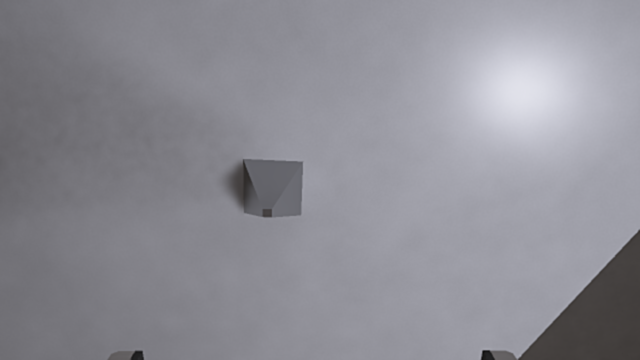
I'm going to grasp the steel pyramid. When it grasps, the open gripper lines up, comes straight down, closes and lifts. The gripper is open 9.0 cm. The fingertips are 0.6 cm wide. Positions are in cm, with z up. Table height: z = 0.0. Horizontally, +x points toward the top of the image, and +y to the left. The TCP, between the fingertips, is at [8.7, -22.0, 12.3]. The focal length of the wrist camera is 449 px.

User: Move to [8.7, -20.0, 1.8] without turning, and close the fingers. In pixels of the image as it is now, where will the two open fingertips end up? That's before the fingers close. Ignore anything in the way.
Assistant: [178, 199] and [363, 199]

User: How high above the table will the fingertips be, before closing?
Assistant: 1.8 cm

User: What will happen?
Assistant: It's held firmly, and lifts cleanly.

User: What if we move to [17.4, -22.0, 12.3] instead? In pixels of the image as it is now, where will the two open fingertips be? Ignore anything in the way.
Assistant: [81, 14] and [537, 18]

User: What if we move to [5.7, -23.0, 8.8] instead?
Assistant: [217, 353] and [463, 353]

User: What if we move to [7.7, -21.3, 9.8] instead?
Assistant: [154, 326] and [429, 326]

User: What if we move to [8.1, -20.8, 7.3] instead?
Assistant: [160, 273] and [400, 273]

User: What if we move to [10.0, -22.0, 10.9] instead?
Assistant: [155, 286] and [469, 287]
